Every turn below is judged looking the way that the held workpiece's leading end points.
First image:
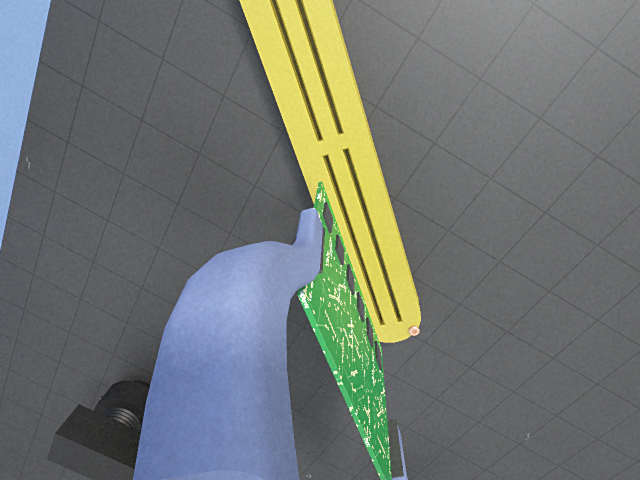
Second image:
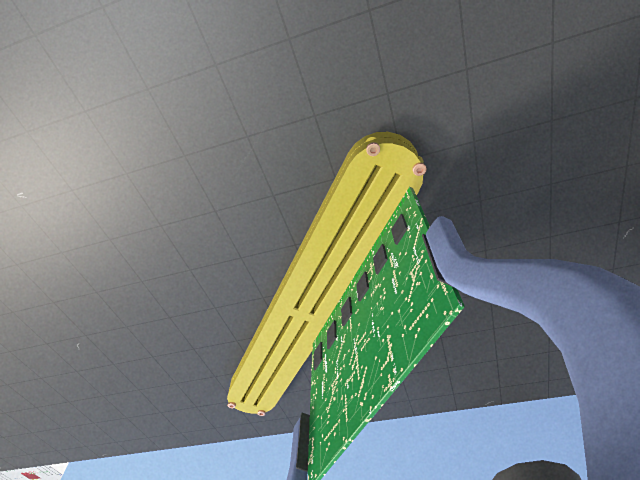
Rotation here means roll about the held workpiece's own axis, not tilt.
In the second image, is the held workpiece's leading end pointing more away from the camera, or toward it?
away
